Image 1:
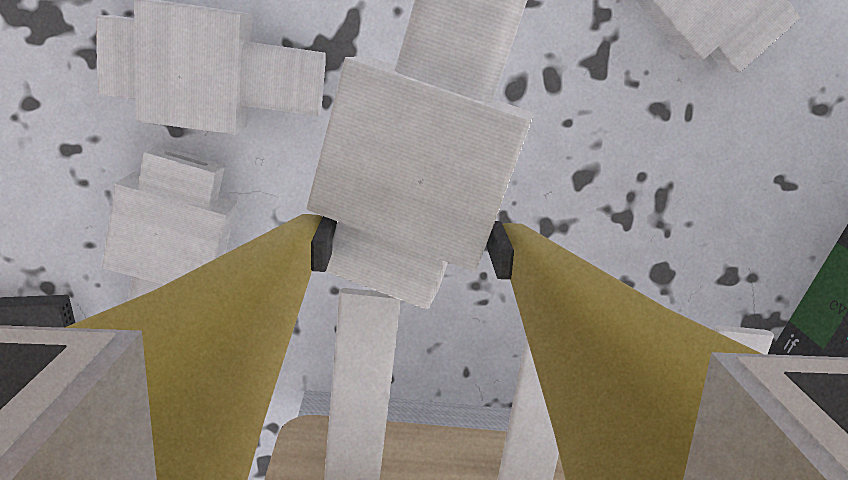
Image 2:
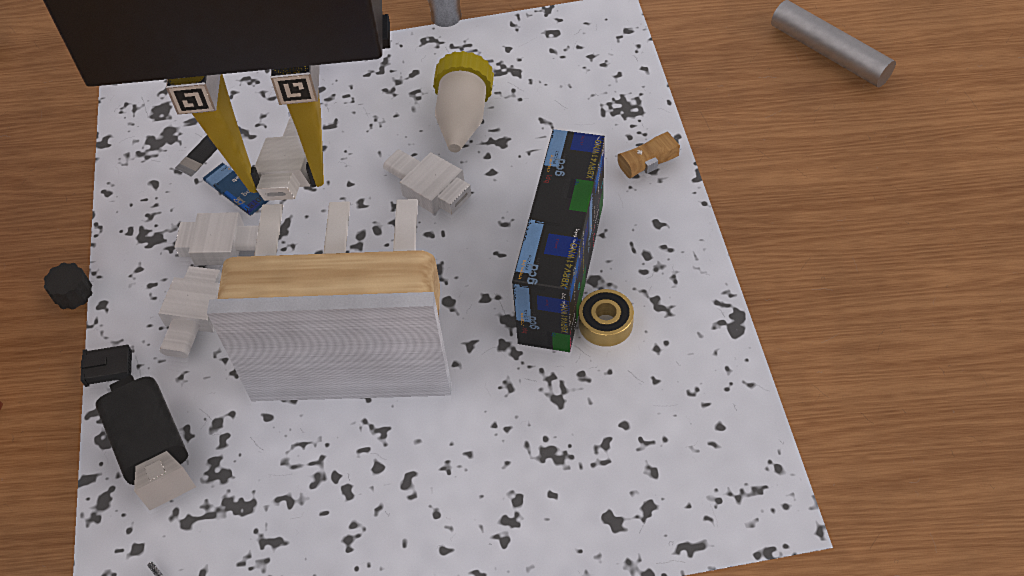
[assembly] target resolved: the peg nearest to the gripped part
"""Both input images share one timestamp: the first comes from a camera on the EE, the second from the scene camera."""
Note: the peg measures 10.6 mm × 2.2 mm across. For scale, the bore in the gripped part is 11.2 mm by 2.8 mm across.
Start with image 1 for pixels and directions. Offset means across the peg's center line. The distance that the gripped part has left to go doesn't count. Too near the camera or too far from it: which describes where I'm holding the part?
Too near the camera.
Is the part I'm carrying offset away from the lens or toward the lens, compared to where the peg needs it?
It's offset toward the lens.
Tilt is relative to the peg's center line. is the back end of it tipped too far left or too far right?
right
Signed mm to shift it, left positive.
1.8 mm
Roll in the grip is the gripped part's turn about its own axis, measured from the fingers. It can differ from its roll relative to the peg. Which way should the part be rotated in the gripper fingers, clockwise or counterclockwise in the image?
Counterclockwise
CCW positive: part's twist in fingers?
-13°
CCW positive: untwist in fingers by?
+13°
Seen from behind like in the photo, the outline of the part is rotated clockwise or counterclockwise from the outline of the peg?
clockwise
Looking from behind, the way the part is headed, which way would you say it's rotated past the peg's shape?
Clockwise.
